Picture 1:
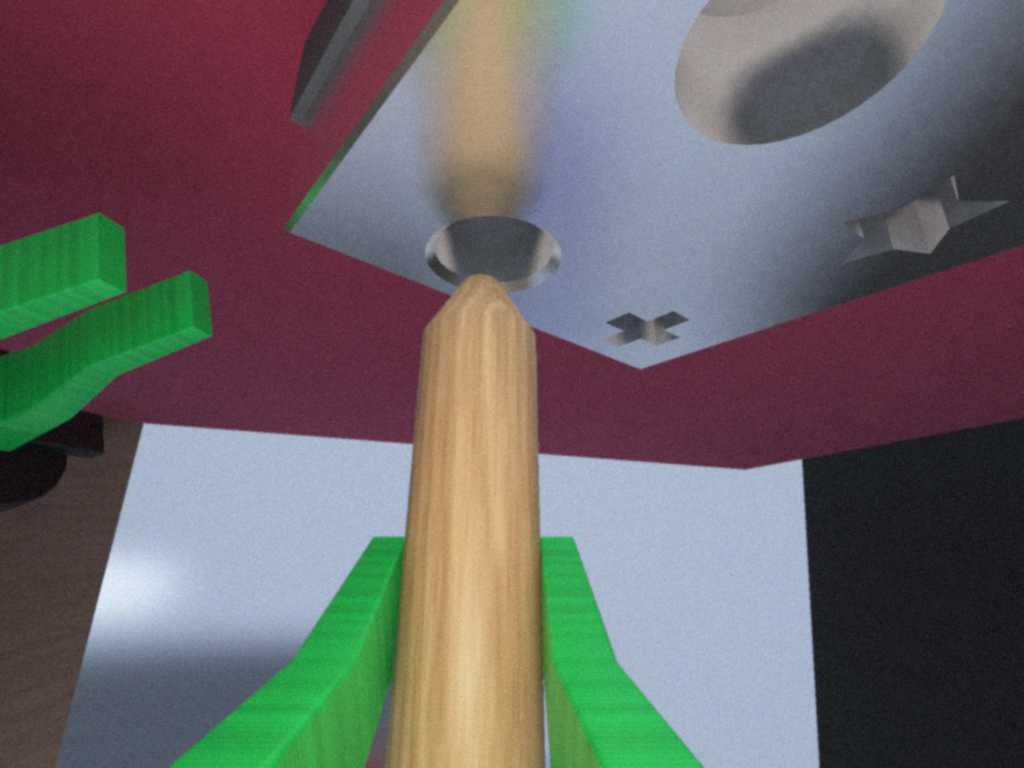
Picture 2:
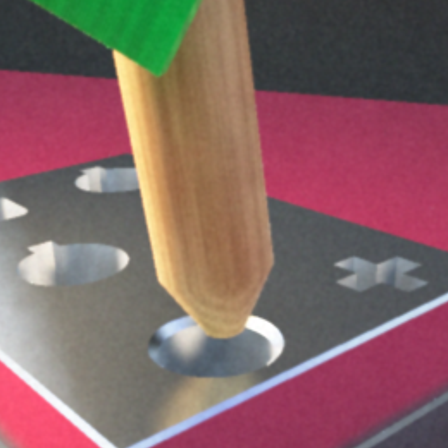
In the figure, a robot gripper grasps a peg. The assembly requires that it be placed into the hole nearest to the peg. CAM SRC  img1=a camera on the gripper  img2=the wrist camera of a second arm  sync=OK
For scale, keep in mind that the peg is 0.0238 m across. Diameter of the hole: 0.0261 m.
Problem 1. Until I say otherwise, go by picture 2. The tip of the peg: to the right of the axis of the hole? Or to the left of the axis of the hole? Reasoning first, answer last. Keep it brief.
Leading end at (225, 329), hole at (215, 342)
Gap along the axis ≈ 5.0 mm
Pushed straight in, it lands at (226, 349)
Its miss has a component of 10.4 px to the right
Scale that way ≈ 4.56 px/mm
Offset = 10.4 / 4.56 = 2.3 mm
Answer: right

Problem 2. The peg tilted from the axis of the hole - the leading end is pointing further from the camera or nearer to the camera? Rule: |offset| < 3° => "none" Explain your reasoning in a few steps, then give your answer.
Leading end at (225, 329)
50 mm back along its center line: (187, 86)
If it were straight, that would be at (217, 84)
The difference has a component of 1.0 px further from the camera
At about 0.91 px/mm, that's 1.0 / 0.91 = 1.1 mm
Its rear end leans asin(1.1 / 50) = 1° that way, so its leading end points nearer to the camera
Answer: none

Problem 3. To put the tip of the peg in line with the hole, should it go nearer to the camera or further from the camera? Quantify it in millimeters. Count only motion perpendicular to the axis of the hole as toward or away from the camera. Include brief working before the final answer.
Picture 2: leading end at (225, 329), hole at (215, 342)
Picture 1: leading end at (481, 285), hole at (493, 259)
Let g be the gap along the axis, d the offset away from picture 2's camera, and s the offset to the right in picture 2
s ≈ 2.3 mm
In picture 2 it looks 2.8 mm out along the axis: 0.88 g + 0.48 d = 2.8
In picture 1 it looks -2.6 mm across the axis (right is positive): 0.97 d + 0.23 s = -2.6
Solving: g = 4.9 mm, d = -3.2 mm
Answer: further, 3.2 mm
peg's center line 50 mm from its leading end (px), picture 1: (474, 511)
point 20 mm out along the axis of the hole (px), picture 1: (492, 342)
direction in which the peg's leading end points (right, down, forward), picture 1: [0.00, -0.90, 0.43]
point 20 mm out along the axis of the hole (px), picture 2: (211, 258)
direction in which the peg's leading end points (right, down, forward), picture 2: [0.15, 0.88, 0.46]
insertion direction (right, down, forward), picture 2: [0.04, 0.87, 0.48]
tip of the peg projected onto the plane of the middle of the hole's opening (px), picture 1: (481, 266)

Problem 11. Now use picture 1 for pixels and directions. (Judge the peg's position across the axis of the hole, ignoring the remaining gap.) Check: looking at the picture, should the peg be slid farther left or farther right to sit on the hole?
Farther right

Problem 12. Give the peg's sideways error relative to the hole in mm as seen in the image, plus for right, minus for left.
-2.6 mm
